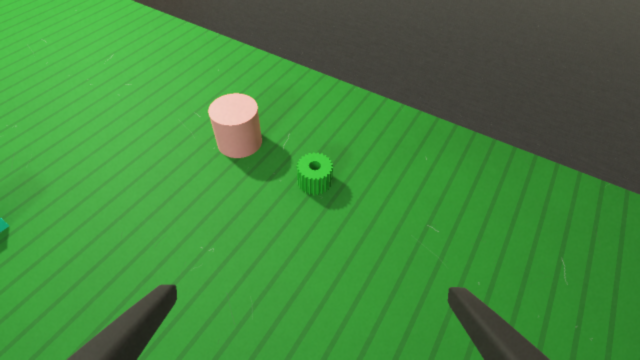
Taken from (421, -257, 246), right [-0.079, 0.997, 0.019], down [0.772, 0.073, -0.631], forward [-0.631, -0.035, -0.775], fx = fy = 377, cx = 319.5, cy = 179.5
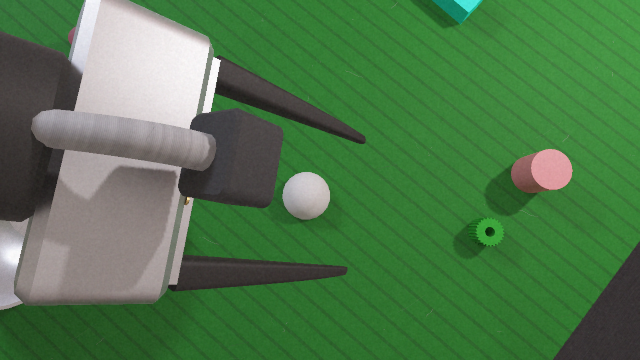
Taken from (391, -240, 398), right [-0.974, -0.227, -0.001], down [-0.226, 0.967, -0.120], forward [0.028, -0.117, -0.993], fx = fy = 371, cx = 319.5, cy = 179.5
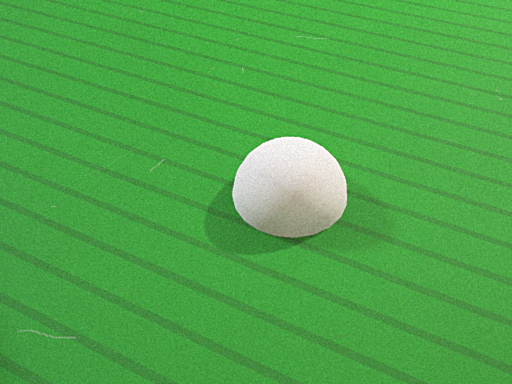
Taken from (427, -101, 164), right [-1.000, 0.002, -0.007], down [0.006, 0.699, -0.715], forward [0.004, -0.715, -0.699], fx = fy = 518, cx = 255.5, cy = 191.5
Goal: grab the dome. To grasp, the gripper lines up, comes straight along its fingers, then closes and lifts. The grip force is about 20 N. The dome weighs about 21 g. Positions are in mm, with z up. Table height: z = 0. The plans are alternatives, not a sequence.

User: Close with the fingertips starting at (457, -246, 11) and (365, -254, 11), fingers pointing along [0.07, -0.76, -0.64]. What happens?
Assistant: It slips out as the fingers close.

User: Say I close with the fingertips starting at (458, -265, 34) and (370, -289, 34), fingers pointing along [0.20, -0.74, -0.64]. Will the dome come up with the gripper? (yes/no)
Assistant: no
